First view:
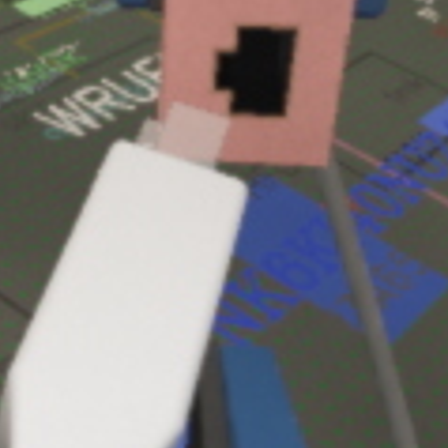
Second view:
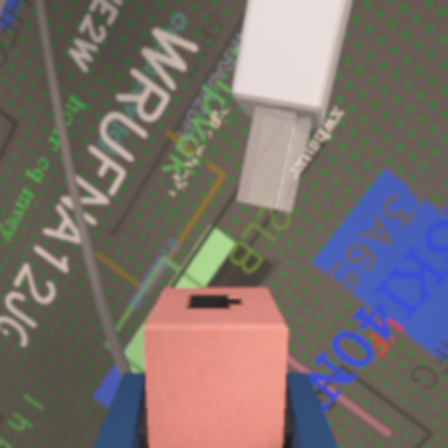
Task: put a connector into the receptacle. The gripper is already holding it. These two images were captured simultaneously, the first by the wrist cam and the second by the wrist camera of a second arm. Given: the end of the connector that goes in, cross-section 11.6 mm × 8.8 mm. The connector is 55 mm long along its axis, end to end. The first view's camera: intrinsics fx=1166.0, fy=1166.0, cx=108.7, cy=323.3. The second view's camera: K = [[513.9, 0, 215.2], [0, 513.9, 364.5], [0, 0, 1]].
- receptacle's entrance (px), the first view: (262, 72)
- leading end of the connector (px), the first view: (188, 151)
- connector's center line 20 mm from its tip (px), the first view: (150, 256)
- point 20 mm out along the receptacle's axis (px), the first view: (271, 160)
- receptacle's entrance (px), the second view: (209, 301)
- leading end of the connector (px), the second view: (260, 206)
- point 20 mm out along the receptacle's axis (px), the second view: (208, 186)
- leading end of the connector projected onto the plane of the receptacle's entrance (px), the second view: (257, 299)
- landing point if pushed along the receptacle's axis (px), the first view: (187, 79)
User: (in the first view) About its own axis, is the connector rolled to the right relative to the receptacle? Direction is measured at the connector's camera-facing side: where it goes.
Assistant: yes
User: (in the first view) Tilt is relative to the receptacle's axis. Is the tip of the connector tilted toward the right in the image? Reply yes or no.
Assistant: yes
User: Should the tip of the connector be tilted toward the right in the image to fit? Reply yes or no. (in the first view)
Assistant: no
